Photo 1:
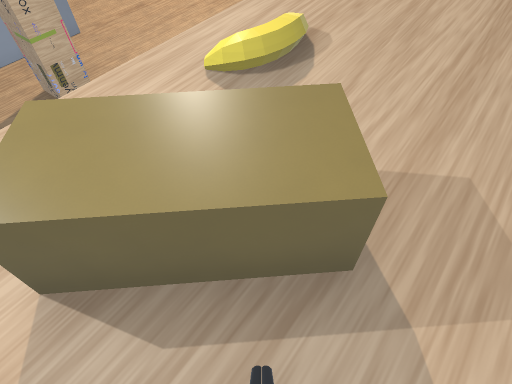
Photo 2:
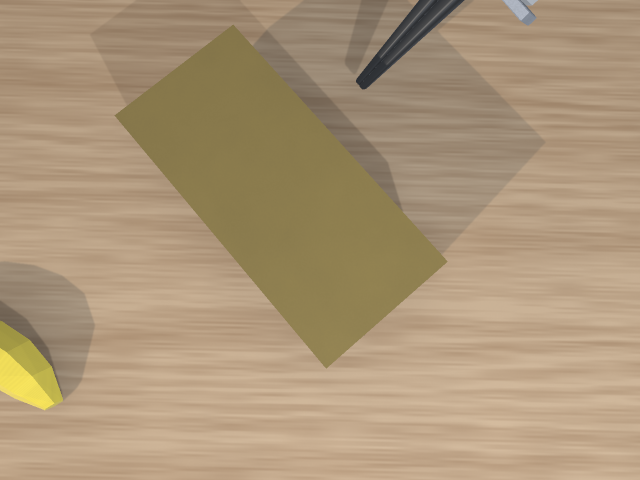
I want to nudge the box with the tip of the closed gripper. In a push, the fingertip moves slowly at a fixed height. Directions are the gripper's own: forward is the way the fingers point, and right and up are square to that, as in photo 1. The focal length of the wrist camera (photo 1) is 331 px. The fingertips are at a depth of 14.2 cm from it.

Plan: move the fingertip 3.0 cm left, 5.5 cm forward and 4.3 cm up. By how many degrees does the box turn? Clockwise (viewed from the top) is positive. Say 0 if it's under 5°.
0

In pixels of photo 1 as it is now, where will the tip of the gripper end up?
(207, 232)

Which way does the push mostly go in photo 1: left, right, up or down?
up

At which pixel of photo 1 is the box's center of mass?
(192, 187)

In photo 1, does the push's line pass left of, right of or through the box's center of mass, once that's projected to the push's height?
Through it
